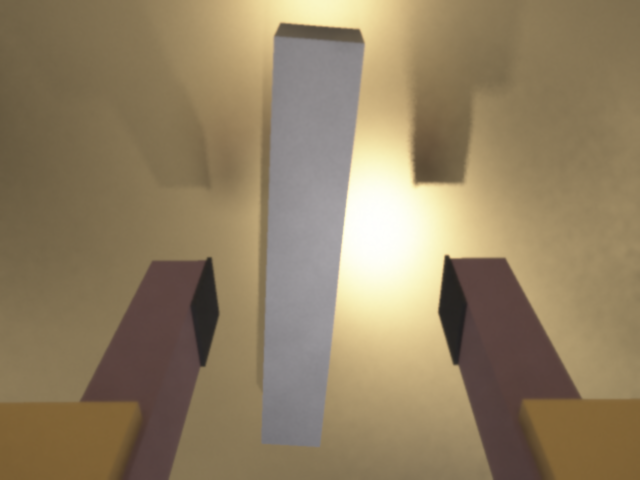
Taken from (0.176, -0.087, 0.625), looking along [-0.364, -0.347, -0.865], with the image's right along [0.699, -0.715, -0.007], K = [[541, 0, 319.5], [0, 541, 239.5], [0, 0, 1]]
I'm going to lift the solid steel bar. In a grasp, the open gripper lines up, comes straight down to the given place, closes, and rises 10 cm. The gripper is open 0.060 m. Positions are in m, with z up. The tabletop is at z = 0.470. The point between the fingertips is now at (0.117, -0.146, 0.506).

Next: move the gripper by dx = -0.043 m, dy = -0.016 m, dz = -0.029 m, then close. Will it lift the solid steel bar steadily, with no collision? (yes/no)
yes

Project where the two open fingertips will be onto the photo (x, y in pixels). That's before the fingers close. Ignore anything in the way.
(187, 335) and (357, 334)

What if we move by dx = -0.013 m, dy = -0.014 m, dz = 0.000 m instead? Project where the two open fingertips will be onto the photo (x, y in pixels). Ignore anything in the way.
(224, 340) and (434, 339)

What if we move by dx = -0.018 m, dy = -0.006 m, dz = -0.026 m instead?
(208, 282) and (392, 281)
